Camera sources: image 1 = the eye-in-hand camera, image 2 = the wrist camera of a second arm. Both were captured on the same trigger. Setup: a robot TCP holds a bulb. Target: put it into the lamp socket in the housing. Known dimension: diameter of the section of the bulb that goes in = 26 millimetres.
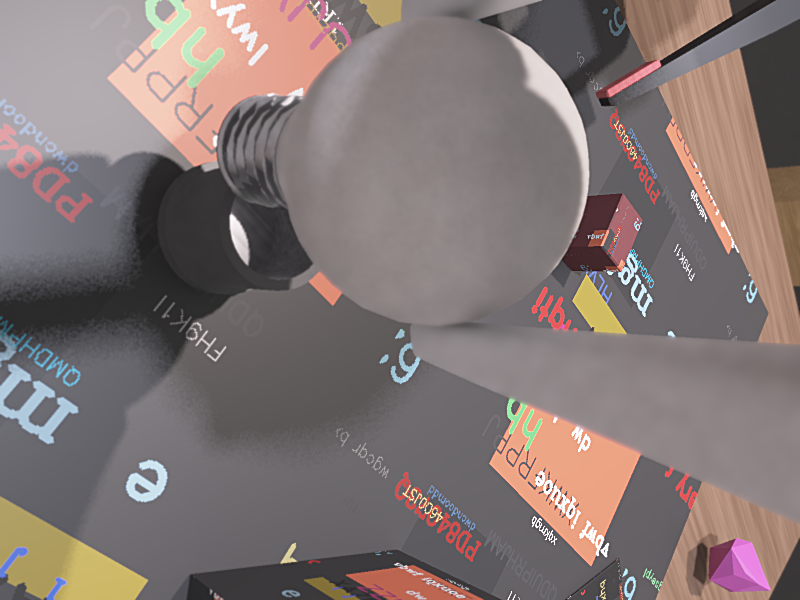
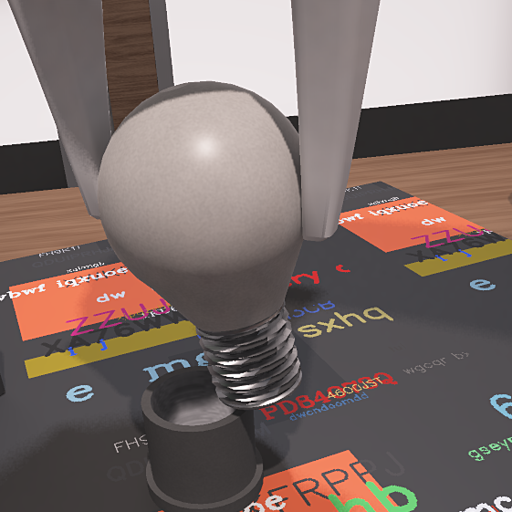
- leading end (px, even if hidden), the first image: (262, 149)
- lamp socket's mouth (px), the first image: (280, 224)
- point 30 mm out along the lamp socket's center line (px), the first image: (352, 219)
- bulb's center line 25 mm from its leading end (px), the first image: (325, 159)
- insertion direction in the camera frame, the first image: [-0.65, -0.04, 0.76]
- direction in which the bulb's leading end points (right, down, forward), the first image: [-0.67, -0.23, 0.70]
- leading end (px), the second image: (259, 385)
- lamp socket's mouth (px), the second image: (196, 396)
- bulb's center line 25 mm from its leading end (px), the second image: (238, 310)
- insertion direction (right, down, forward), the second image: [0.09, 0.86, 0.49]
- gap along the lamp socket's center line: 3.8 mm
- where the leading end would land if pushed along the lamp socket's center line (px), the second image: (260, 396)
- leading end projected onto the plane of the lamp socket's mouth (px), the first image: (254, 151)

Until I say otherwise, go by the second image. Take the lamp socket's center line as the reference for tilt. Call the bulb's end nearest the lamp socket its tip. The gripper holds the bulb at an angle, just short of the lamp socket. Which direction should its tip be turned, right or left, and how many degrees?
Left, 11 degrees

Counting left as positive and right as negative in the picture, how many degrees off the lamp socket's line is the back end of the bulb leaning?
11°

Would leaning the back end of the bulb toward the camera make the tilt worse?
No

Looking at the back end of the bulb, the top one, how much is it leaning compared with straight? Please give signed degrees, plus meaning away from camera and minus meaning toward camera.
+3°

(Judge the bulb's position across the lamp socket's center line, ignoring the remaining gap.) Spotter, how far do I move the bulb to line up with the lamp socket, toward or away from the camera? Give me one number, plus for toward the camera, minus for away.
-2.3 mm

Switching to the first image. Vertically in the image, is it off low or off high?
High

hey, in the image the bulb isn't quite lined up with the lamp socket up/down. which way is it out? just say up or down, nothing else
up
